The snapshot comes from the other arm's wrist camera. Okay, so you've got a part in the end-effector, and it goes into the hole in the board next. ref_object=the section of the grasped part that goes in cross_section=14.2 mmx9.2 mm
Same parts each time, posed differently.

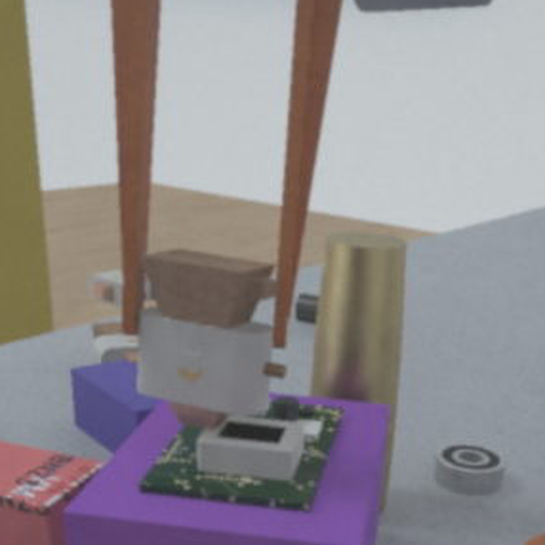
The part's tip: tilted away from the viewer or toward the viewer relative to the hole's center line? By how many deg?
4° toward

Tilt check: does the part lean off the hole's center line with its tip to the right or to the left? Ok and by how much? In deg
3° left

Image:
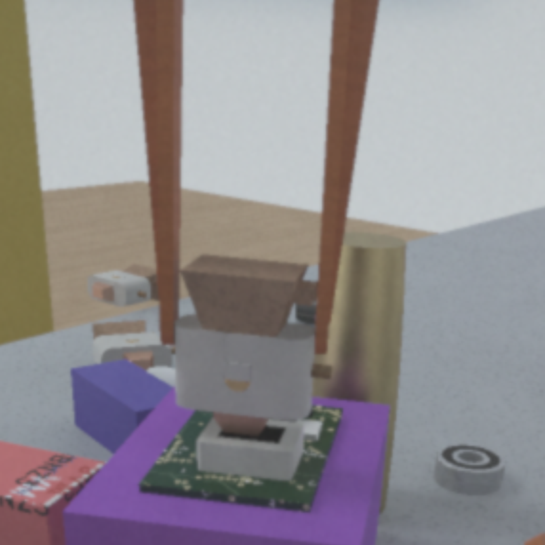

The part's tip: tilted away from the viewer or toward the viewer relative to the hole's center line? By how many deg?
0°

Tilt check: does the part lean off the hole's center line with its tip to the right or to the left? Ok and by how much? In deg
0°
